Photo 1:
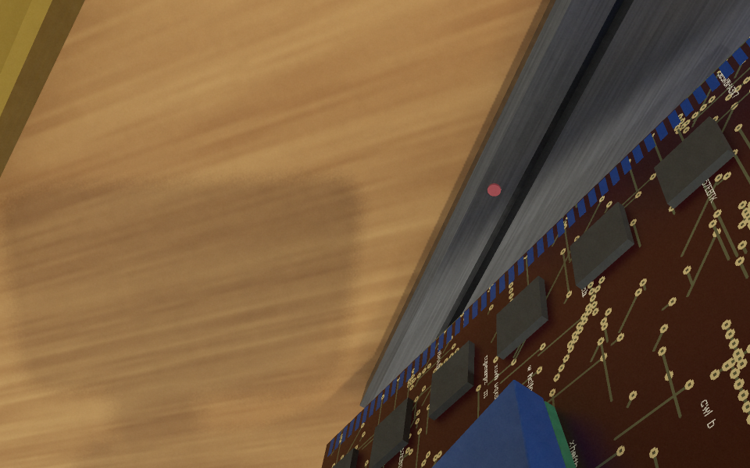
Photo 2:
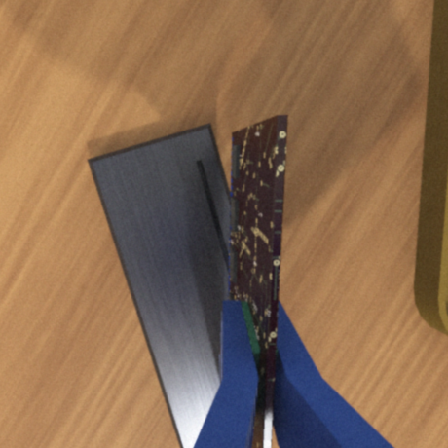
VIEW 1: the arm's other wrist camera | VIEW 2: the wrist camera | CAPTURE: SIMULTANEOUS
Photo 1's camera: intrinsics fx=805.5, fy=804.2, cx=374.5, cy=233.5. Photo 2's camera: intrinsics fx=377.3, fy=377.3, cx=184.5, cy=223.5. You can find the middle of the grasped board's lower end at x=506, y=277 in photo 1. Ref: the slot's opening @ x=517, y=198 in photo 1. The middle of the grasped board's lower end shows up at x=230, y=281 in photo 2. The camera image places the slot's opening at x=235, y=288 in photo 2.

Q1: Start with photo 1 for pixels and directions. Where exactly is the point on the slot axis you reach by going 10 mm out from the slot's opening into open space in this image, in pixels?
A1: x=512, y=236

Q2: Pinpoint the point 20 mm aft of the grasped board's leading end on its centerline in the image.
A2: x=509, y=371

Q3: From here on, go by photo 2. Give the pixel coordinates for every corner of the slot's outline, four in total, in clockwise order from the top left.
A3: x=197, y=166, x=203, y=165, x=271, y=401, x=266, y=403

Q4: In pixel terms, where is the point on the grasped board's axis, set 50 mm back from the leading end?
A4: x=262, y=370

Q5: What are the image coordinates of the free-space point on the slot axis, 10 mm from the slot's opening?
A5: x=241, y=296

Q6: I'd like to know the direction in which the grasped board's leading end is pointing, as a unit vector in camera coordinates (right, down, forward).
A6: [0.00, -0.19, 0.98]

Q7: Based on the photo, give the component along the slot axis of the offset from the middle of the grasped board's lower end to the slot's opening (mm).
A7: 10.9 mm

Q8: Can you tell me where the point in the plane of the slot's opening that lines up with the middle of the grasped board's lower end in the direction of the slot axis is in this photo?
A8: x=225, y=273

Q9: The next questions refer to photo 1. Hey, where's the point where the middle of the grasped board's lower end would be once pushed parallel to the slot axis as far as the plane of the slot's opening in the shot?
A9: x=512, y=235

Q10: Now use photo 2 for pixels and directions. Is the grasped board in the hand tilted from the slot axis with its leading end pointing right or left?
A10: right

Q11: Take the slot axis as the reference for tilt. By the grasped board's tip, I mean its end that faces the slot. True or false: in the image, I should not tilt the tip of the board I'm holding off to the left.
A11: False

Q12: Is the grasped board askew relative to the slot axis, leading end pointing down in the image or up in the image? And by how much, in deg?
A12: up, 5°

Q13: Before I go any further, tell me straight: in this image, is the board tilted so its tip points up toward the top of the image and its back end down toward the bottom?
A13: Yes

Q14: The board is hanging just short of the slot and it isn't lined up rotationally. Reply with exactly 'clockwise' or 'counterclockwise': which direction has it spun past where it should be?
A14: clockwise

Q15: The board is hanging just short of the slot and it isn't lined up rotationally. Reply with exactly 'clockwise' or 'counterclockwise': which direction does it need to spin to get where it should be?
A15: counterclockwise

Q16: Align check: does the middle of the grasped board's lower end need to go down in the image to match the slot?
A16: yes
